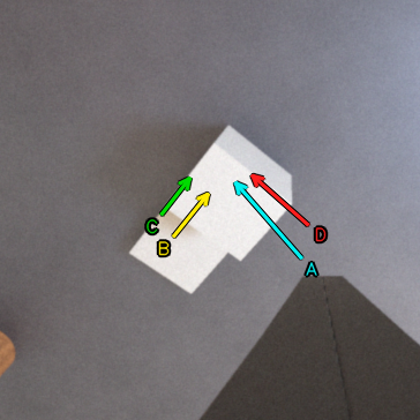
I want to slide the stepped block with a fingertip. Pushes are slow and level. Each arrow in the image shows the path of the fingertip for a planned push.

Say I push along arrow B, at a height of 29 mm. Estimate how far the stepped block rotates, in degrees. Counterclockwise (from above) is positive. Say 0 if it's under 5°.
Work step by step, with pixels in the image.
The push goes from (173, 236) to (207, 194).
In the image, it goes mostly up.
The center of mass is at (223, 201). Projected to the push's height, it's at (221, 206).
The push's line passes left of the center of mass.
Pushing up, left of the center of mass, turns it clockwise.
Answer: -7
